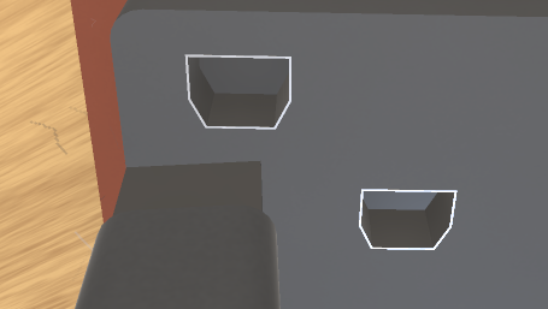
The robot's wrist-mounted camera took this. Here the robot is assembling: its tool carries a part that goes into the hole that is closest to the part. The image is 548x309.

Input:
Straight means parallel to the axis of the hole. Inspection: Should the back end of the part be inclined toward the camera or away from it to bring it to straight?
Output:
The back end should be inclined 4° away from the camera.

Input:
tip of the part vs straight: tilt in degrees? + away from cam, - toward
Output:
+4°

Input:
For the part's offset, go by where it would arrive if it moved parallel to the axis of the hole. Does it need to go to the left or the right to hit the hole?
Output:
right

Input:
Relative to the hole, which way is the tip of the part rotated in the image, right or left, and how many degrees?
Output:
Left, 4 degrees

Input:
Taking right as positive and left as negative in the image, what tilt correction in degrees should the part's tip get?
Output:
4°

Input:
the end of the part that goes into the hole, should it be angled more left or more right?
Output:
right

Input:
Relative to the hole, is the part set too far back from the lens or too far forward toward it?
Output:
Too far forward toward the lens, 2.6 mm.
